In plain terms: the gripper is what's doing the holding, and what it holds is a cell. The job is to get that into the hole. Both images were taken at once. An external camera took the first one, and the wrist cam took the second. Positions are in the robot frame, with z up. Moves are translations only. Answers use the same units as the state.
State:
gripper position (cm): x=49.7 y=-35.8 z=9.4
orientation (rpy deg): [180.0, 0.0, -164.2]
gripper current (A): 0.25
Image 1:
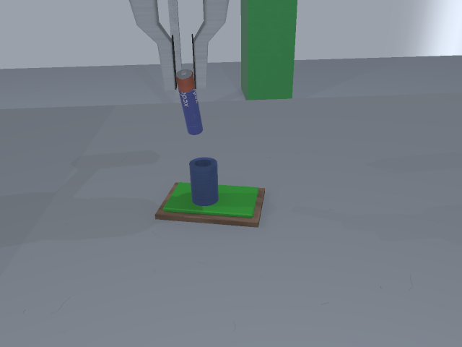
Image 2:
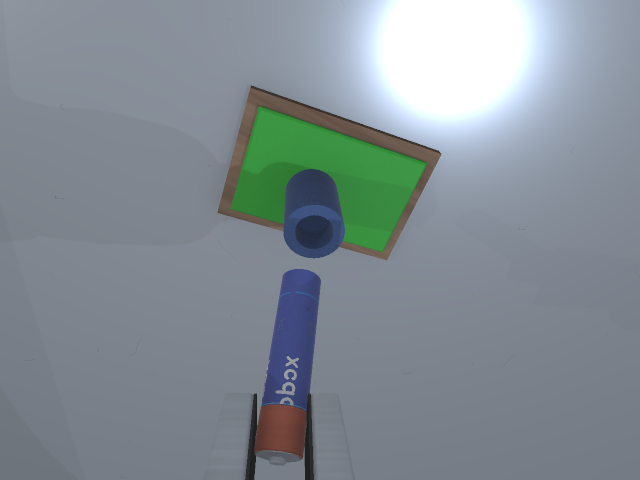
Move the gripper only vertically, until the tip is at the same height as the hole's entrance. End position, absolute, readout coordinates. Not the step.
x=49.7 y=-35.8 z=7.0
